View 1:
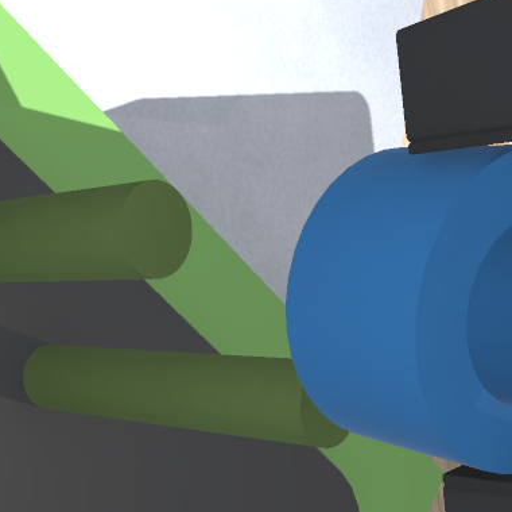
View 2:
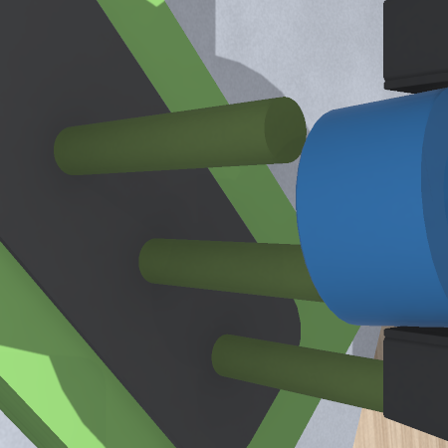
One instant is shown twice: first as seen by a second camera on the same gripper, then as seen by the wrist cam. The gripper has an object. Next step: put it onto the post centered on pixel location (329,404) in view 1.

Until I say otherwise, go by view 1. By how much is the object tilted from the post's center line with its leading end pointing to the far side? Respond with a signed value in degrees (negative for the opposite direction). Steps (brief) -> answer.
Leading end at x=392, y=293
10 mm back along its center line: x=499, y=307
If it were straight, that would be at x=508, y=293
The difference has a component of 7.3 px to the near side
At about 7.35 px/mm, that's 7.3 / 7.35 = 1.0 mm
Its rear end leans asin(1.0 / 10) = 6° that way, so its leading end points to the far side
So: 6
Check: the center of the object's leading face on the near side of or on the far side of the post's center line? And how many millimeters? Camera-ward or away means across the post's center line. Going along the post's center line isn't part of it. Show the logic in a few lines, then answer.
View 1: leading end at x=392, y=293, post at x=329, y=404
View 2: leading end at x=350, y=216, post at x=285, y=129
Let g be the gap along the axis, d the offset away from view 1's camera, and s the offset downward in view 1
s ≈ -10.1 mm
In view 1 it looks 4.4 mm out along the axis: 0.79 g + 0.61 d + 0.04 s = 4.4
In view 2 it looks 6.3 mm out along the axis: 0.8 g - 0.56 d + 0.21 s = 6.3
Solving: g = 8.4 mm, d = -3.0 mm
So: 3.0 mm to the near side
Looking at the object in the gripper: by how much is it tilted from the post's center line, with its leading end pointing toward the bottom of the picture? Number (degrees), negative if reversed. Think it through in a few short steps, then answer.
Leading end at x=392, y=293
10 mm back along its center line: x=499, y=307
If it were straight, that would be at x=508, y=293
The difference has a component of 15.2 px toward the bottom of the picture
At about 12.99 px/mm, that's 15.2 / 12.99 = 1.2 mm
Its rear end leans asin(1.2 / 10) = 7° that way, so its leading end points toward the top of the picture
So: -7
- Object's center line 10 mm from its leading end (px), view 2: x=443, y=208
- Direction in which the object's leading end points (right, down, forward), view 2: [-0.66, 0.09, 0.74]
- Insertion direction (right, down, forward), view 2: [-0.57, 0.00, 0.82]
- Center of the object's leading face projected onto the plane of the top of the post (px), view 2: x=289, y=215
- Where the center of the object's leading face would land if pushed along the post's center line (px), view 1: x=311, y=294
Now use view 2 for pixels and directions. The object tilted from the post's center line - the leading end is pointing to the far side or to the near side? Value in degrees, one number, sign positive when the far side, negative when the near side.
-7
